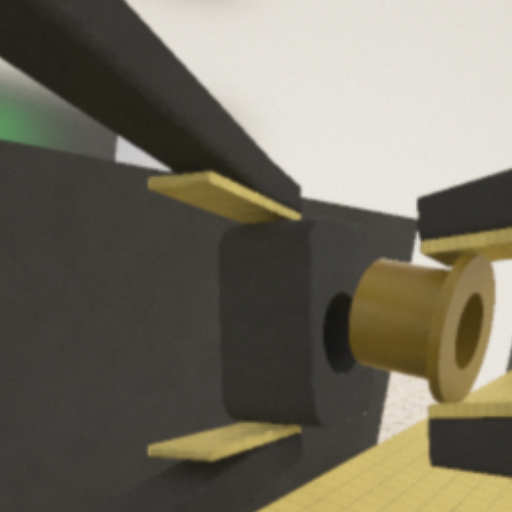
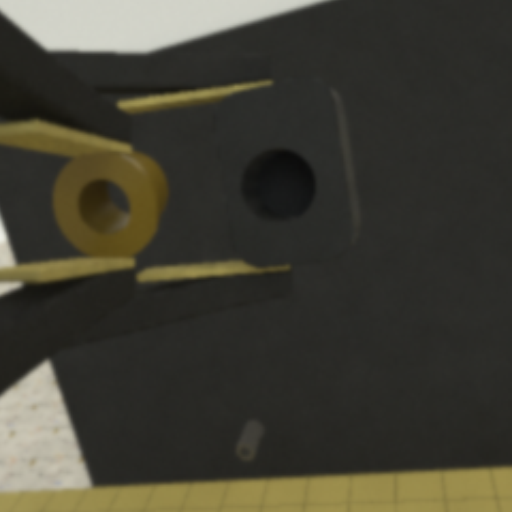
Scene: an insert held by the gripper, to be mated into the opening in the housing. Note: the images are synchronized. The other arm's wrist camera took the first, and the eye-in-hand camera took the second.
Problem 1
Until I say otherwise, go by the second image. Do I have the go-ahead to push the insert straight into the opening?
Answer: Not yet. Tilt the insert's back end 11° toward the top of the picture, pivoting on its leading end. Move the insert 4.3 mm toward the bottom of the picture and 31.1 mm to the near side. Then push it straight in.
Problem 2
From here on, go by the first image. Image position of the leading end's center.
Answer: (375, 312)
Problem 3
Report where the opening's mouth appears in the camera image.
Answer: (342, 333)
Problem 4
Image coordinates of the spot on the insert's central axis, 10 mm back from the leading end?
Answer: (428, 323)
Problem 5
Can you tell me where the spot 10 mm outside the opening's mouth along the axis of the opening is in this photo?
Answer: (383, 333)
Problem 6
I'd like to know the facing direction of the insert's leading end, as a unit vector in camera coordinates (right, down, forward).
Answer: [-0.85, -0.20, 0.48]
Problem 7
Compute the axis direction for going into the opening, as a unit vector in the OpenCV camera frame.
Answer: [-0.88, -0.01, 0.47]
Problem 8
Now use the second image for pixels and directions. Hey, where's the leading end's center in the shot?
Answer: (132, 189)
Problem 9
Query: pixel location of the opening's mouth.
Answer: (277, 186)
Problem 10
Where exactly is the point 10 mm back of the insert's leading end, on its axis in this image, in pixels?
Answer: (116, 199)
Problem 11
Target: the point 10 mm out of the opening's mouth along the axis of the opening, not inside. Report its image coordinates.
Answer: (270, 187)
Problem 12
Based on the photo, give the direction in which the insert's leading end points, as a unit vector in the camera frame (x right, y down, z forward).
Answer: [0.34, -0.29, 0.89]
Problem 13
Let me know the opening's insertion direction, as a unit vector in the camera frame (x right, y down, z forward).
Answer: [0.35, -0.10, 0.93]
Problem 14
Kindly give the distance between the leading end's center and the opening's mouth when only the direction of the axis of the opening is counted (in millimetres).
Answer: 22.1
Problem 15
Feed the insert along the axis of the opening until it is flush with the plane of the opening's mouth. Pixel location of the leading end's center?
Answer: (162, 185)
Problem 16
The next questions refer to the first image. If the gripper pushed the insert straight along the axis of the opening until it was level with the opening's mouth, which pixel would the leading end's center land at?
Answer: (268, 314)
